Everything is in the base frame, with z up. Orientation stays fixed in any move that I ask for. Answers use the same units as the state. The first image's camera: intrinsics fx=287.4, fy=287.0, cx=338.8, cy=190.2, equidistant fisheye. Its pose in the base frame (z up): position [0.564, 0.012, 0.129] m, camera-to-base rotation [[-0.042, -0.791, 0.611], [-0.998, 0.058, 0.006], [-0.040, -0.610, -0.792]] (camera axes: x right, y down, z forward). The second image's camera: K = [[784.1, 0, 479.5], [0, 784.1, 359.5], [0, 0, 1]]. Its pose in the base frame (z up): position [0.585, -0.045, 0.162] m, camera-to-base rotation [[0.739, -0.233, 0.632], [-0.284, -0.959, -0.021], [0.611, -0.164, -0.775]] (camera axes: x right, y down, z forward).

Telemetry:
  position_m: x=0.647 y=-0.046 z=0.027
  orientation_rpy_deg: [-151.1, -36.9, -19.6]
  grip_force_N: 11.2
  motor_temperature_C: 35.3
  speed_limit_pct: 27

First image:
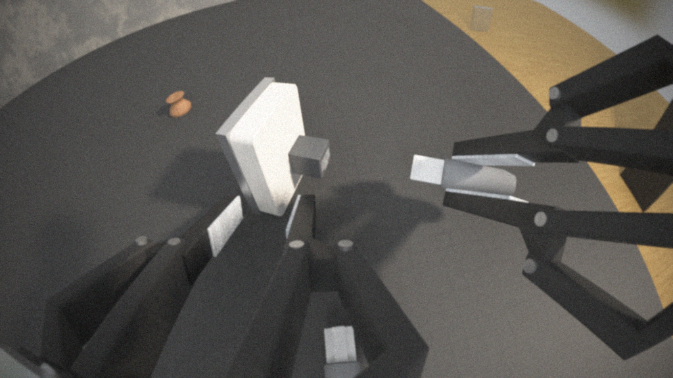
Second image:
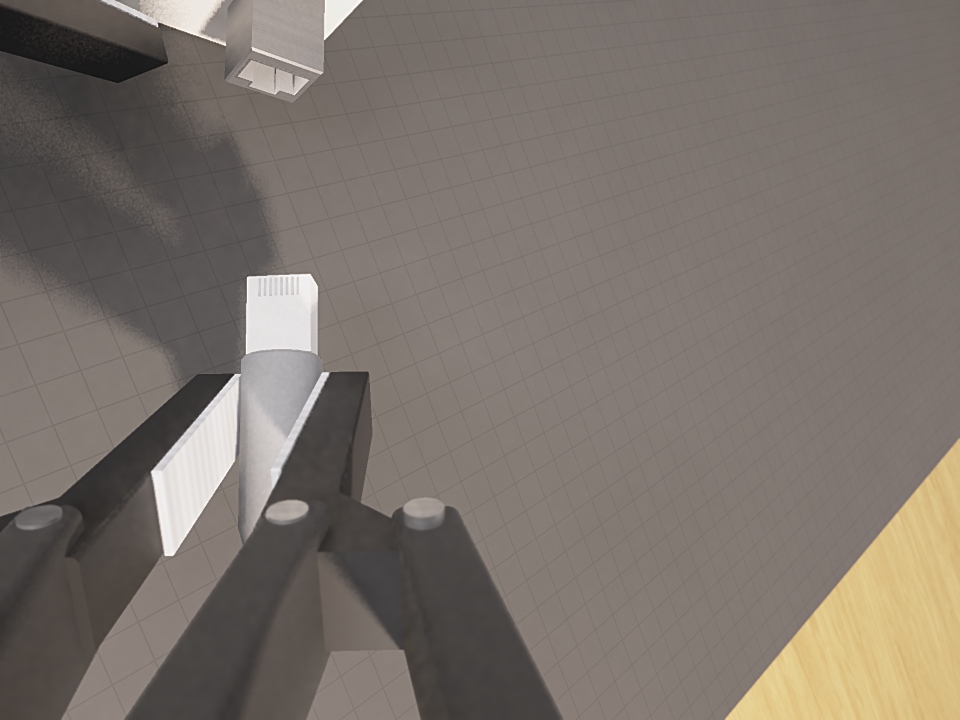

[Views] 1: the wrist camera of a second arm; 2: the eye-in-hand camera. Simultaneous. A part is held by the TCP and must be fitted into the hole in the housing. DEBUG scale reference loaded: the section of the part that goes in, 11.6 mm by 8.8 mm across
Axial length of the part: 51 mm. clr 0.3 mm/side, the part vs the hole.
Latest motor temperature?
35.3 C
